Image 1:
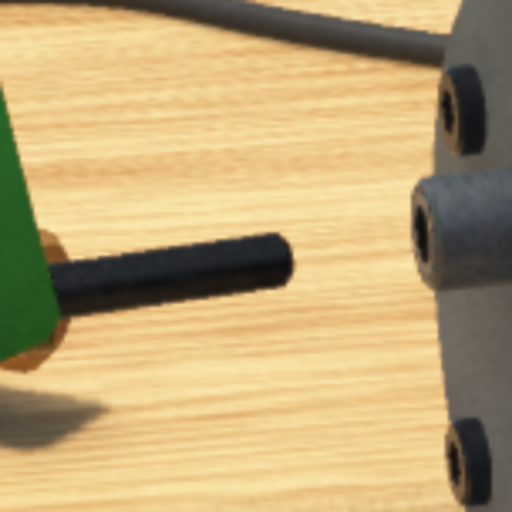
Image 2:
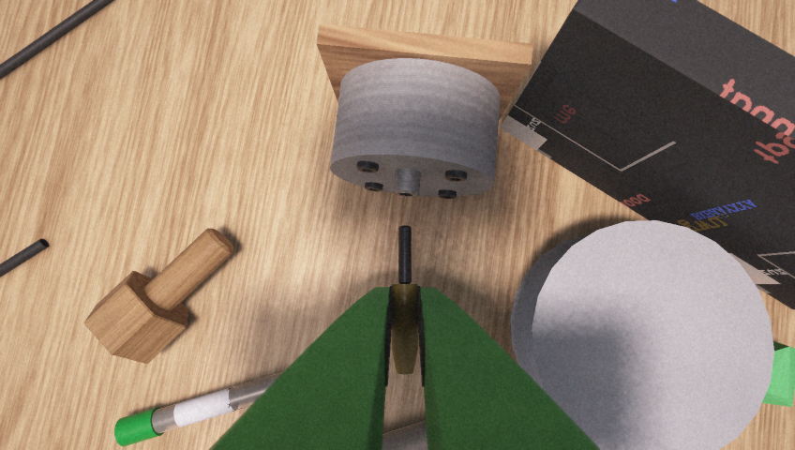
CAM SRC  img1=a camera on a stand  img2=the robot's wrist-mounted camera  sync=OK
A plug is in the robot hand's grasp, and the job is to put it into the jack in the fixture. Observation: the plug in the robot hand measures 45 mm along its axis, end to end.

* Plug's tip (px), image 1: [288, 258]
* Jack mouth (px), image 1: [422, 234]
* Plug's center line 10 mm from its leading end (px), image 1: [151, 278]
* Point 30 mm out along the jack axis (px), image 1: [4, 274]
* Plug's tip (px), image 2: [404, 226]
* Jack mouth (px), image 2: [405, 194]
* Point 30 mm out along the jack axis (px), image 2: [395, 290]
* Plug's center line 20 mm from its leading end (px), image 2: [404, 290]
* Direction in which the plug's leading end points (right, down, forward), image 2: [0.00, -0.99, 0.11]
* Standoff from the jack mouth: 10 mm
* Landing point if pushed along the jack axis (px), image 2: [408, 195]
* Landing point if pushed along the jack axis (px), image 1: [425, 245]

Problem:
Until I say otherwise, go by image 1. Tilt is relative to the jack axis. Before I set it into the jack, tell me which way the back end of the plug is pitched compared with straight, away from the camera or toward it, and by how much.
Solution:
Toward the camera by 5°

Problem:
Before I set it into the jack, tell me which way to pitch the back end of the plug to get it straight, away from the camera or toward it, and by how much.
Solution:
Away from the camera by 5°

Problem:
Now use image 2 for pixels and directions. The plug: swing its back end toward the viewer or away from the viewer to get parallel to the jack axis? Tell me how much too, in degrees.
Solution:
Toward, 1°

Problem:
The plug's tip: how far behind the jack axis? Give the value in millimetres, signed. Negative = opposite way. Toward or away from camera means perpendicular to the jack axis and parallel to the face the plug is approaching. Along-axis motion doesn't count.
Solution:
1
